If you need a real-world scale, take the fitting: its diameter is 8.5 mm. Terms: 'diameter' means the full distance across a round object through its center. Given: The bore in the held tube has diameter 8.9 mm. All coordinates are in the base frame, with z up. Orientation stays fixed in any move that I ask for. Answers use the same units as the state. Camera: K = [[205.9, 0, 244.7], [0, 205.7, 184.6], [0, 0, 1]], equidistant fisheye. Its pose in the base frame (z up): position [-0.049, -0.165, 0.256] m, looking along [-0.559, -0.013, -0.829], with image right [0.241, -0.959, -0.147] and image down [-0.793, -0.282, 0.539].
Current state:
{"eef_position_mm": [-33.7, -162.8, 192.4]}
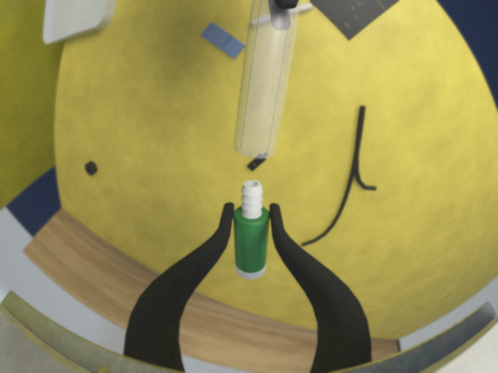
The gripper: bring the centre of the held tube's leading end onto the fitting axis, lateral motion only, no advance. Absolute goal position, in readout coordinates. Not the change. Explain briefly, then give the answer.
Now at [-33.7, -162.8, 192.4]
Move by [-0.9, 0.8, -5.6]
x: -33.7 - 0.9 = -34.6
y: -162.8 + 0.8 = -162.0
z: 192.4 - 5.6 = 186.8
=> [-34.6, -162.0, 186.8]
